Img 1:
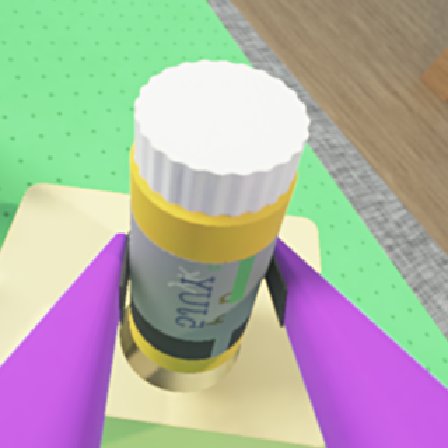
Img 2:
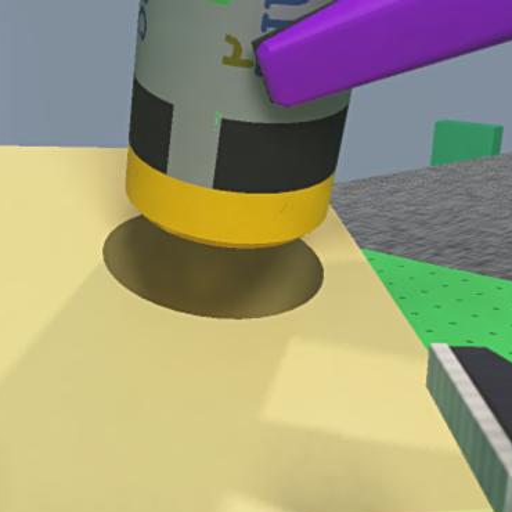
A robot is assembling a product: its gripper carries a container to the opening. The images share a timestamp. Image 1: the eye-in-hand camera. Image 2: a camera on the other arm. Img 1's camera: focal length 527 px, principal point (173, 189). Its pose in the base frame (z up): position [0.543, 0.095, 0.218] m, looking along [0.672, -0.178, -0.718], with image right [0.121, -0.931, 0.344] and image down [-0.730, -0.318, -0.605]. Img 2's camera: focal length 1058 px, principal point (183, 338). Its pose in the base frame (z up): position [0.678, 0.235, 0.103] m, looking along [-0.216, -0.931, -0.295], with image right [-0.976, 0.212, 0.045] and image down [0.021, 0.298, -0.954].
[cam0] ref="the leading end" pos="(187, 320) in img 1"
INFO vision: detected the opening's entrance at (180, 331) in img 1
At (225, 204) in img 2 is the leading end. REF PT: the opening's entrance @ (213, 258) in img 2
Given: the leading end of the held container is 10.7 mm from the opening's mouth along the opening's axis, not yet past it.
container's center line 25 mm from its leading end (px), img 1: (194, 279)
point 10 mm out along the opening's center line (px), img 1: (182, 317)
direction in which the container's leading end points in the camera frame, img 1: [-0.06, 0.67, 0.74]
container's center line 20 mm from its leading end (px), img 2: (239, 101)
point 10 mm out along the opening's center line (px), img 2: (220, 211)
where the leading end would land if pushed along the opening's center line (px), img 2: (218, 254)
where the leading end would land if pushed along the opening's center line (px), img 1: (184, 335)

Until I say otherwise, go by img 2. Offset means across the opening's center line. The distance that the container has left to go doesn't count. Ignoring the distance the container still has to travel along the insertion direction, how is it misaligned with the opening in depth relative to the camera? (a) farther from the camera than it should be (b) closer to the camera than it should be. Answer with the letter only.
a
